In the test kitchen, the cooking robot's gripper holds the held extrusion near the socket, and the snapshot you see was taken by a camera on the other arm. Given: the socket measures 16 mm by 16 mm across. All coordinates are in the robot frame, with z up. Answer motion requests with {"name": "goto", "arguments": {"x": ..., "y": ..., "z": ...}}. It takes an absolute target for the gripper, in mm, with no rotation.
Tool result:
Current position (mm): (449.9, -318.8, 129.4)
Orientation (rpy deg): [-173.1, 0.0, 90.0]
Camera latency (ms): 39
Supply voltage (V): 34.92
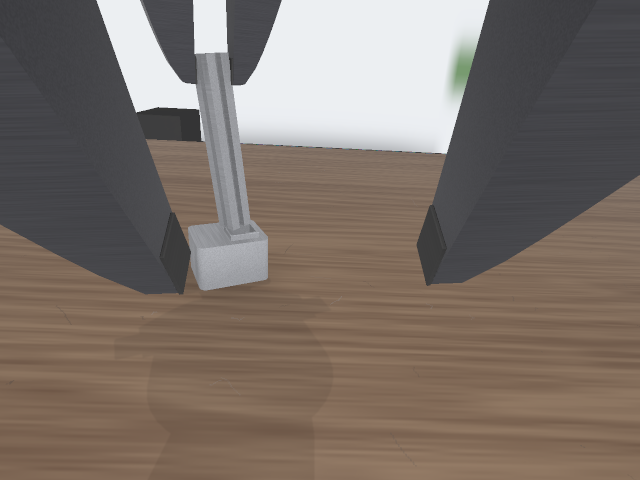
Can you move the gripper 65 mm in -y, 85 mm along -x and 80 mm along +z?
{"name": "goto", "arguments": {"x": 364.9, "y": -383.8, "z": 209.4}}

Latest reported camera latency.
39 ms
